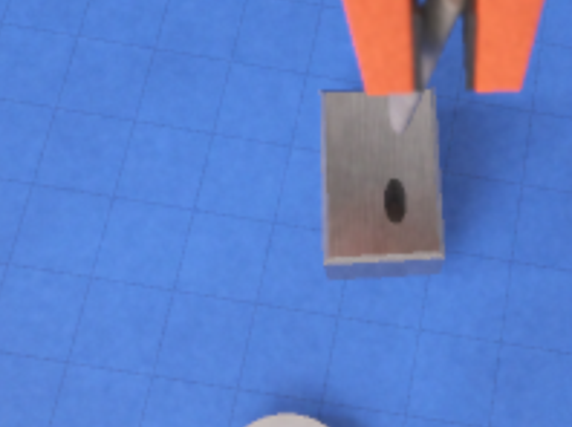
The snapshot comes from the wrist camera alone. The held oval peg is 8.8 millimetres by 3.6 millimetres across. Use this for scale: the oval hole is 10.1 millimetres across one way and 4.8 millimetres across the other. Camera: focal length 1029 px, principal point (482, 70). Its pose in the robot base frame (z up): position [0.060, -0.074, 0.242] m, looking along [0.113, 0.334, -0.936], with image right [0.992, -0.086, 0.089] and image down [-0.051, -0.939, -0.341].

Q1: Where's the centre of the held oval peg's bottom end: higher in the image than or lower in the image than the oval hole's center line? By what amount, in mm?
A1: lower, 0.1 mm

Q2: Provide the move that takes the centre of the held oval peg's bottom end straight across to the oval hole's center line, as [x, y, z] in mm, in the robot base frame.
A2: [0.0, 0.1, 0.0]

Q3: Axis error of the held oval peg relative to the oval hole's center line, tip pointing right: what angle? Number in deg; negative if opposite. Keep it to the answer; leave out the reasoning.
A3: -6

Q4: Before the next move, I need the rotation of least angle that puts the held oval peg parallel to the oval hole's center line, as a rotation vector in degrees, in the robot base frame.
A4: [-1, -6, 0]

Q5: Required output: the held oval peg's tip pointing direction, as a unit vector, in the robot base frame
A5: [-0.11, 0.01, -0.99]

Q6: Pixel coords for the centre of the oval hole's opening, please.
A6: (395, 200)

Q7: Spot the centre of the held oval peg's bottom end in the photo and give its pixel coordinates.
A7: (399, 108)

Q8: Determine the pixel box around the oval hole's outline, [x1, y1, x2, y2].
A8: [384, 178, 406, 223]

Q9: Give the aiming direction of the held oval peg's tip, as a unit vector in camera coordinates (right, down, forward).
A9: [-0.20, 0.33, 0.92]

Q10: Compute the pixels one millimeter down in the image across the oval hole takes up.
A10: 4.6

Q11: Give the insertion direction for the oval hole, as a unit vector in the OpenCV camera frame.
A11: [-0.09, 0.34, 0.94]

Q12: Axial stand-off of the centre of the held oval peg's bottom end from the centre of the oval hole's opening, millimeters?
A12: Can't tell exactly from nearly end-on: probably 54 to 77 mm. A side view would settle it.

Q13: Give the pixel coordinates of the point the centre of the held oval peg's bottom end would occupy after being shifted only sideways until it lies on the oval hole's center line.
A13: (399, 107)

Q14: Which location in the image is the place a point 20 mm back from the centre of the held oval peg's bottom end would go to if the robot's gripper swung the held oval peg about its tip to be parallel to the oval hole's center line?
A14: (401, 63)

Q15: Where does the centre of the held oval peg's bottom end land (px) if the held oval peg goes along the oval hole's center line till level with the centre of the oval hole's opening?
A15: (395, 201)
